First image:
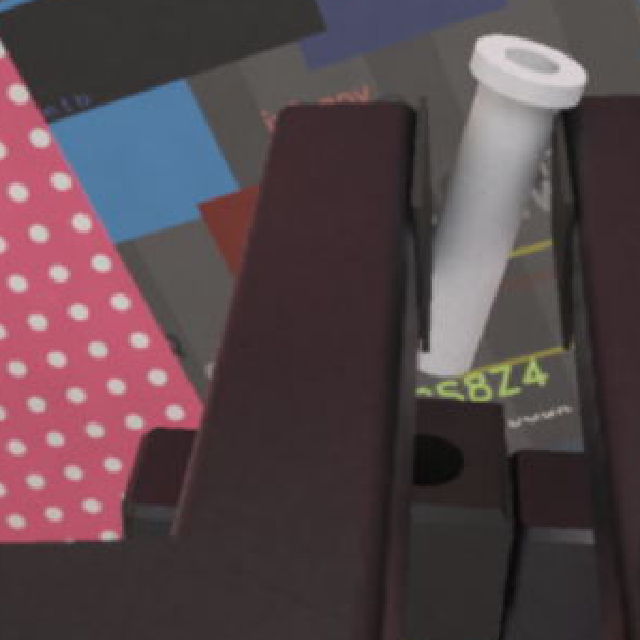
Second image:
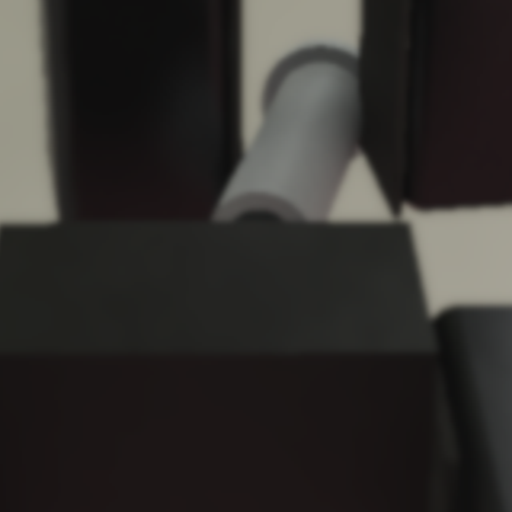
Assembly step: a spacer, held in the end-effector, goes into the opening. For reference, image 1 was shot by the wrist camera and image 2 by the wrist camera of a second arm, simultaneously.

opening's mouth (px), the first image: [423, 459]
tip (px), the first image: [434, 353]
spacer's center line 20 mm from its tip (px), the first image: [494, 173]
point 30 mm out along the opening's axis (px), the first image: [448, 200]
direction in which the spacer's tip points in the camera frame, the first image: [-0.29, 0.84, 0.46]
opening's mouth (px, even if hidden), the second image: [265, 332]
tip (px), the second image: [260, 243]
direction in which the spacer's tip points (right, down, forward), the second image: [-0.17, 0.49, -0.86]
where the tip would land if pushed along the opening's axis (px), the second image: [265, 330]
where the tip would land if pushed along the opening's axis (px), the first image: [423, 460]
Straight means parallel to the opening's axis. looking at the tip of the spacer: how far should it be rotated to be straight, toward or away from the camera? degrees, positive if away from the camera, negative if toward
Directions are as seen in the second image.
+3°
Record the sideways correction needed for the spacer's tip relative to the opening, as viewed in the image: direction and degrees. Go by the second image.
Right, 11°
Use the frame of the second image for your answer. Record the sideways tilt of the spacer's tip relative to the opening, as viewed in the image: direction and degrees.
Left, 11°
